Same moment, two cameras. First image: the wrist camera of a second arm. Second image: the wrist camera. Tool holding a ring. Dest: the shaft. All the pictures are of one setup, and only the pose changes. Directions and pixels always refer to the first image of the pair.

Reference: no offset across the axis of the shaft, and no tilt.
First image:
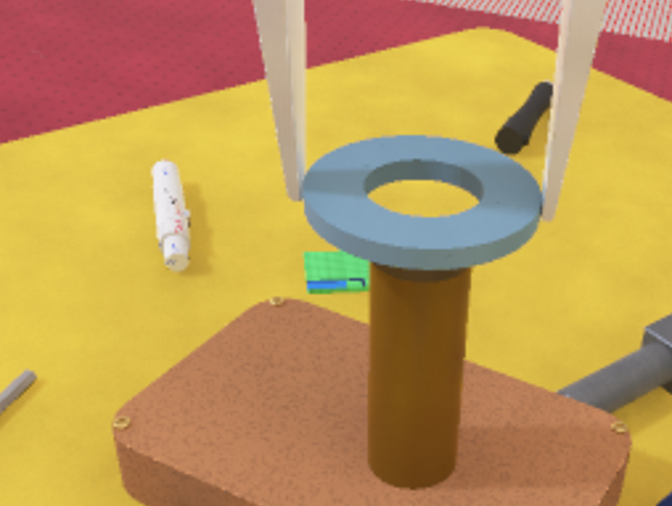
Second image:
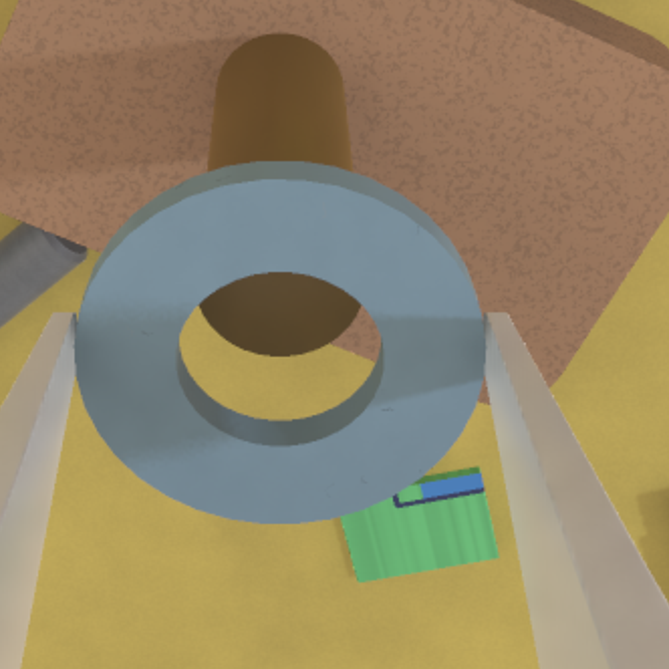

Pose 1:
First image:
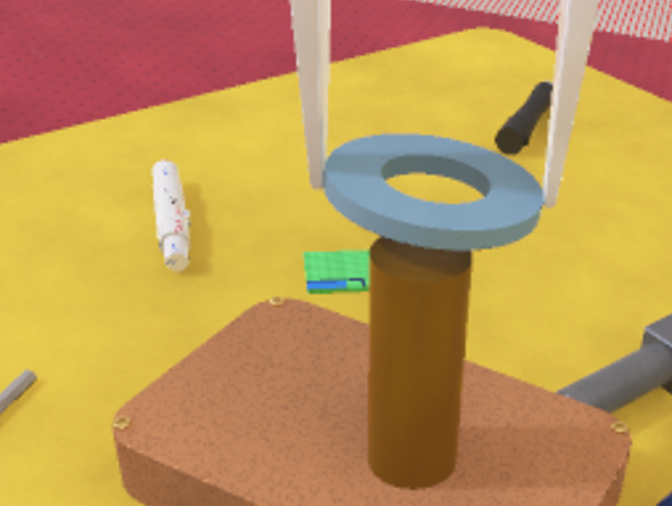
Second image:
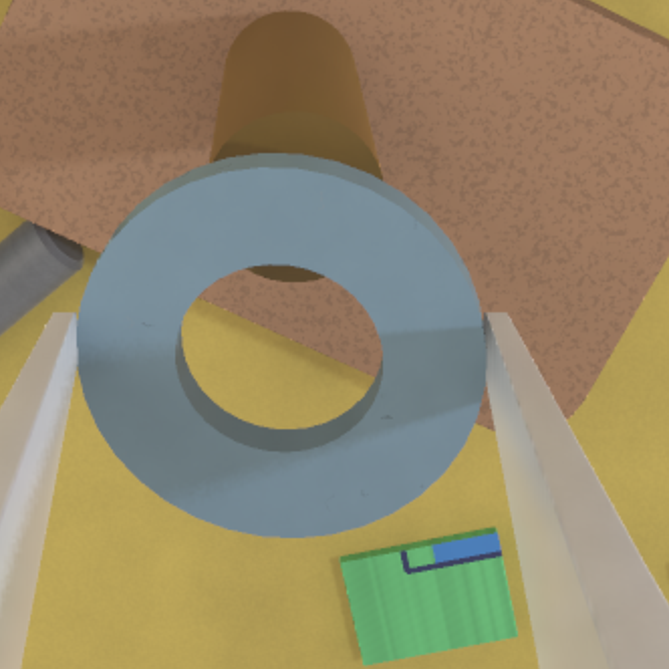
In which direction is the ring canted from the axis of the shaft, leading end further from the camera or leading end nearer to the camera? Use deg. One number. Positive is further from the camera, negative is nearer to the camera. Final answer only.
-3
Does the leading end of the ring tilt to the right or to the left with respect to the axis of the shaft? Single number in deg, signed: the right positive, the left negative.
-5
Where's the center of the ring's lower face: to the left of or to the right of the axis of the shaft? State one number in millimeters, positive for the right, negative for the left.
2.1

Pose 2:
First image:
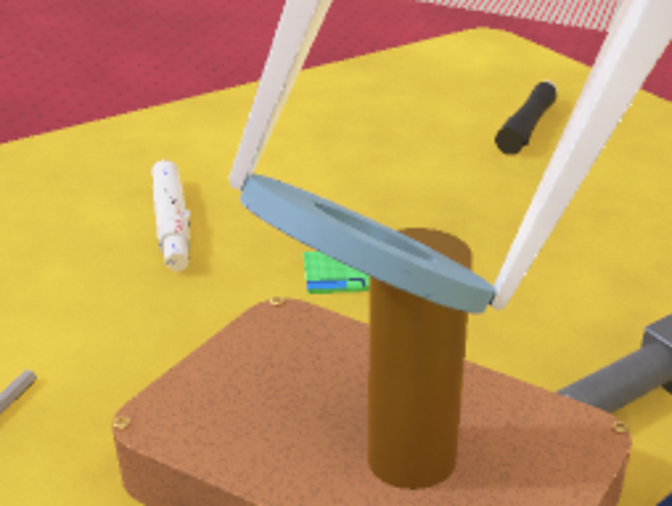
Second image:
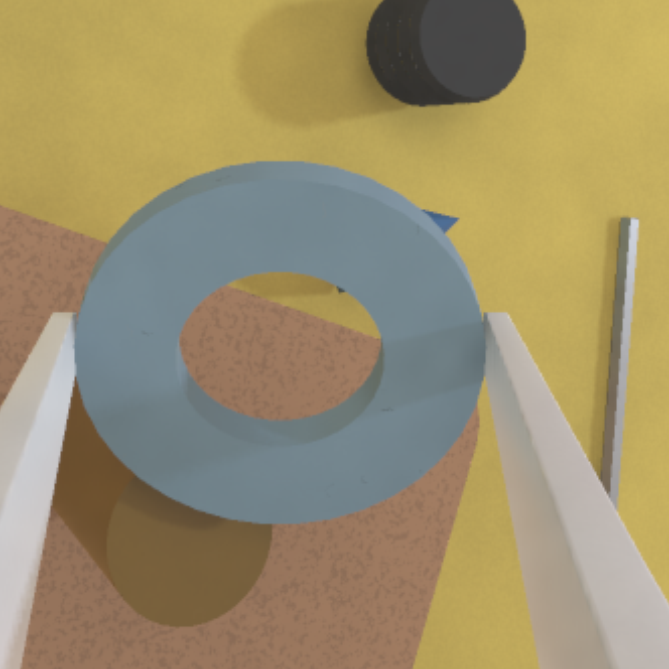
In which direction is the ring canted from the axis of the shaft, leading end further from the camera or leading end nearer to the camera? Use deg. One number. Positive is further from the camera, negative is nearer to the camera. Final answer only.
-26
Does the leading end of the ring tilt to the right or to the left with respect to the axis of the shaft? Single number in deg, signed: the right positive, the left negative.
-23
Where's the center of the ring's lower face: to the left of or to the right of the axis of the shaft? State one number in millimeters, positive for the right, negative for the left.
-11.1

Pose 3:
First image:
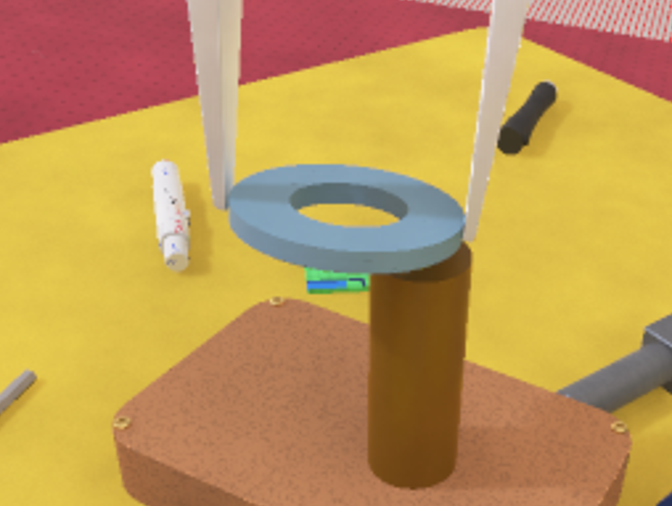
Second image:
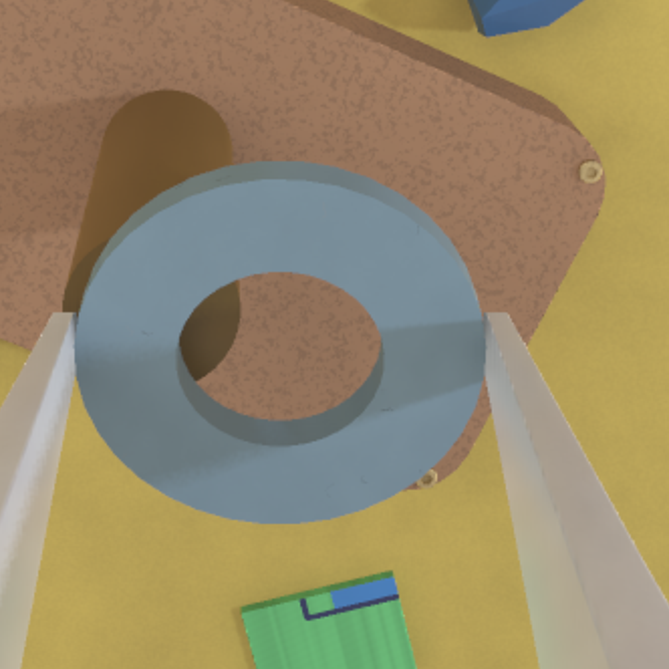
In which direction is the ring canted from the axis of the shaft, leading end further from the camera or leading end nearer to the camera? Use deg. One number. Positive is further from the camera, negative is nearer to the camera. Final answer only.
-8
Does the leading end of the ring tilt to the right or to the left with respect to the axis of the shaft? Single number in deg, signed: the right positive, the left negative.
-4
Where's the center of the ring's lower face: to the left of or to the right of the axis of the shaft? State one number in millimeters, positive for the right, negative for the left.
-15.7

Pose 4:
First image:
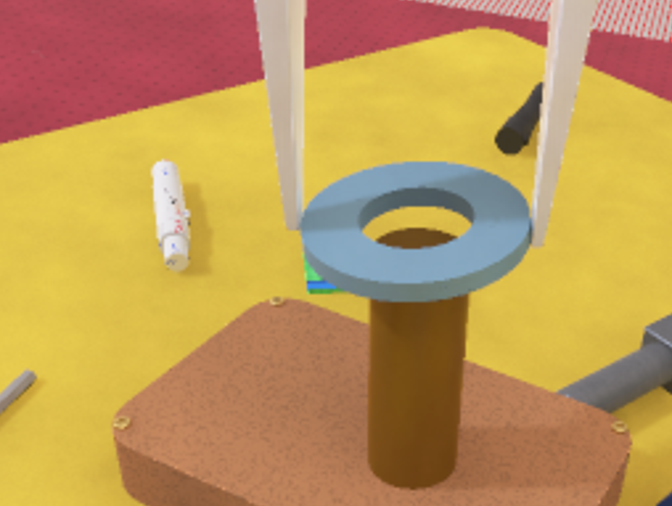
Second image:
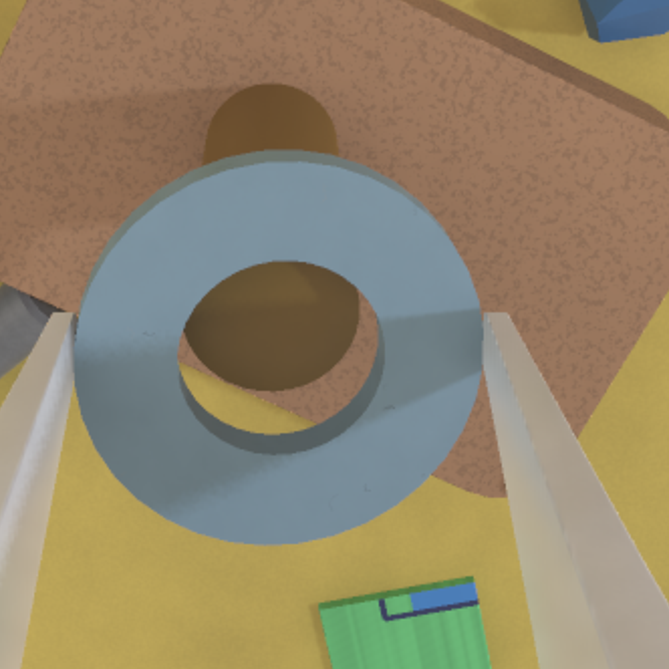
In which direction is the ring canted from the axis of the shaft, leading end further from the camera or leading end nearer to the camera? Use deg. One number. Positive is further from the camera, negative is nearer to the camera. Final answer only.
2
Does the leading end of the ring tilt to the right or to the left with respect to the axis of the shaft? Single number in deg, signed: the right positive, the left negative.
6
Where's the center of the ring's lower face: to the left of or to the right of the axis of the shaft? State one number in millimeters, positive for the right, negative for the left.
-0.9

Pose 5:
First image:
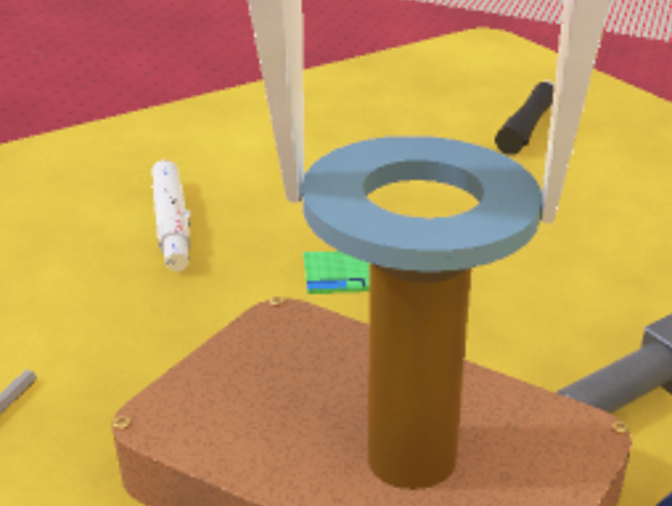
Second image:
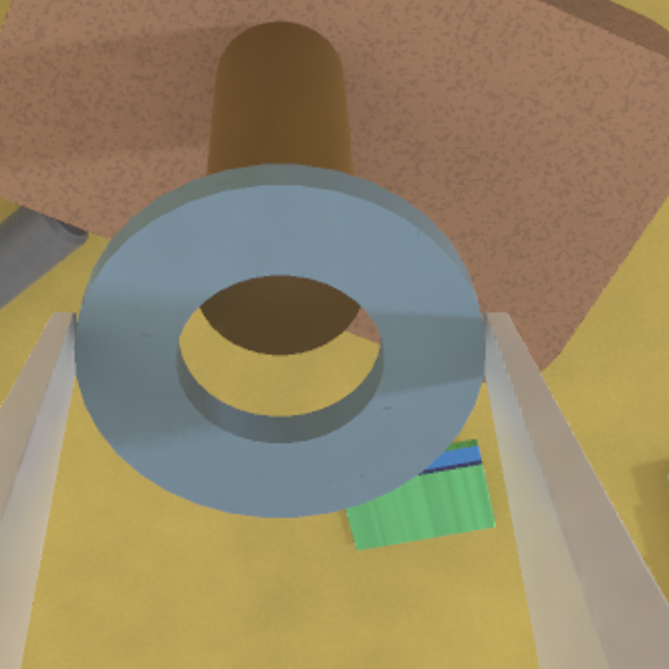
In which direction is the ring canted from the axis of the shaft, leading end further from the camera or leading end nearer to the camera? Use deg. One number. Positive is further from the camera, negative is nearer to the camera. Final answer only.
0
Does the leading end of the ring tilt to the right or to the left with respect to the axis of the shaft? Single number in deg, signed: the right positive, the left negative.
0
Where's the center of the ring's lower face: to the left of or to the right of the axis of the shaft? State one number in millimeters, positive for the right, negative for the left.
0.0
